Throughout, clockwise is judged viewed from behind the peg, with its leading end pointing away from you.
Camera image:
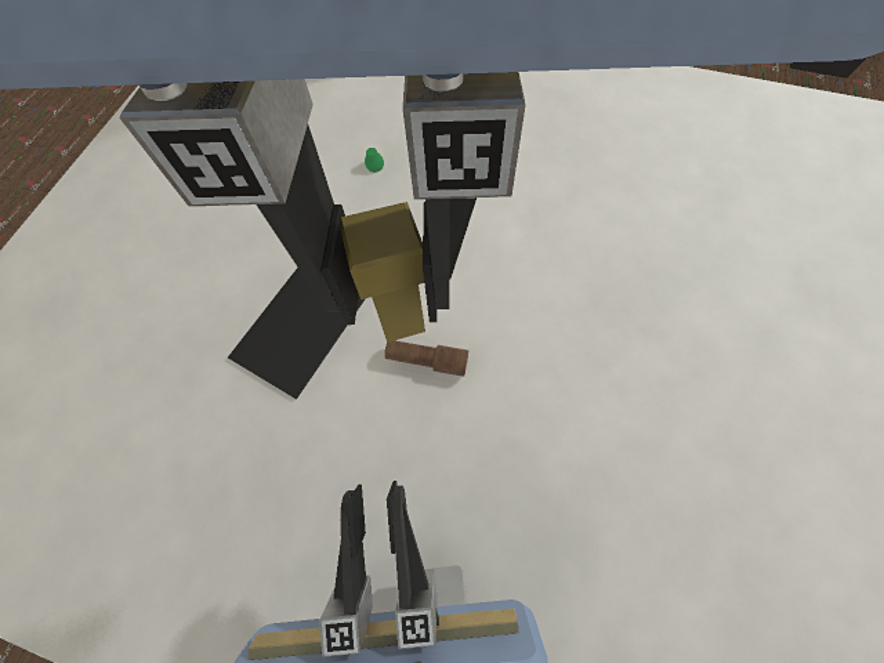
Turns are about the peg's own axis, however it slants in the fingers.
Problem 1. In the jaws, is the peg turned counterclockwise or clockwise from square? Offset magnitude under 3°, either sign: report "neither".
counterclockwise

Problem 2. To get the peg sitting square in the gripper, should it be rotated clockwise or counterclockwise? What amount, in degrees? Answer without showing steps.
clockwise, 16°
